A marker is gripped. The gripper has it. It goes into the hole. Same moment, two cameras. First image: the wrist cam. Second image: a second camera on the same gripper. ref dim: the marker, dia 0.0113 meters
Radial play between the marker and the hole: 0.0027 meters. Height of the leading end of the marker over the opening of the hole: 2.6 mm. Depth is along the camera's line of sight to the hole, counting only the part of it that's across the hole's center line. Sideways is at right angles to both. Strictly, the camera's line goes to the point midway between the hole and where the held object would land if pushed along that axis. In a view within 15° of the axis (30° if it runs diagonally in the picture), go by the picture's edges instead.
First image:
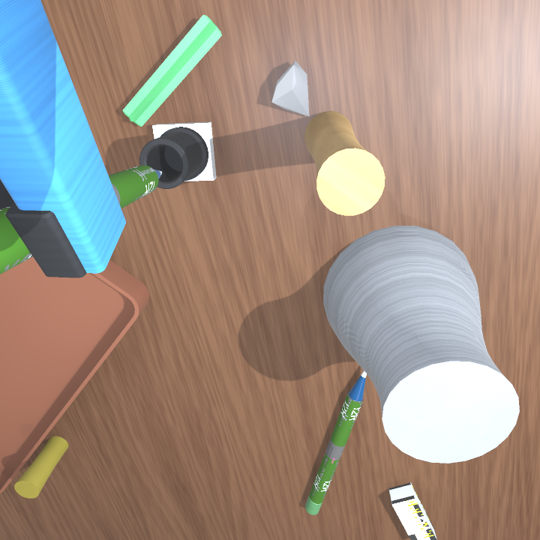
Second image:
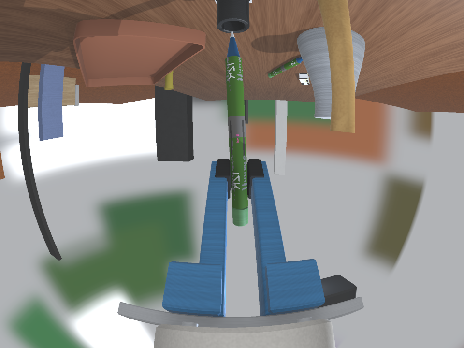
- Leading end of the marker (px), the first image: (160, 172)
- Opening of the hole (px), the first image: (163, 164)
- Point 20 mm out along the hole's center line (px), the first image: (148, 172)
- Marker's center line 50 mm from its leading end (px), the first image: (119, 189)
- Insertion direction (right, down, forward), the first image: [0.08, -0.40, 0.91]
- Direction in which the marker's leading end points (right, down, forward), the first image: [0.03, -0.34, 0.94]
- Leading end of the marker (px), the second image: (232, 31)
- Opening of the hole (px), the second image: (233, 26)
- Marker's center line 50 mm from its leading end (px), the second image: (235, 95)
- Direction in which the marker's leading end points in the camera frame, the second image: [-0.04, -0.98, -0.19]
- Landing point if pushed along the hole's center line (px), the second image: (232, 28)
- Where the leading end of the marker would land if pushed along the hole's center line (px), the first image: (162, 171)
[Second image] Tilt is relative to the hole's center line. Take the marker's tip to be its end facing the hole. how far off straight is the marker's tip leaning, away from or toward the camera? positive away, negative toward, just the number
+4°
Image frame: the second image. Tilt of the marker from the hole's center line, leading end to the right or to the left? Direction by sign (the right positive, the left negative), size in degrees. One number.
-3
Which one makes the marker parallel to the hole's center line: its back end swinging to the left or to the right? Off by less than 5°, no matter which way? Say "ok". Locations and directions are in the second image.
ok
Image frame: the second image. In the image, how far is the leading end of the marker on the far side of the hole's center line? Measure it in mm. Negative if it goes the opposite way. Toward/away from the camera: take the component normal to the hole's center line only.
+3.2
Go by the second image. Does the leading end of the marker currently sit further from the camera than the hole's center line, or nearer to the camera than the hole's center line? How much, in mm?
Further, 3.2 mm
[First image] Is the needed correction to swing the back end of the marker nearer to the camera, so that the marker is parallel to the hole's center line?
No
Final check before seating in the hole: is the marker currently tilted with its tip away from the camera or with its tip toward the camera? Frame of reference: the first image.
It is tilted with its tip 4° away from the camera.
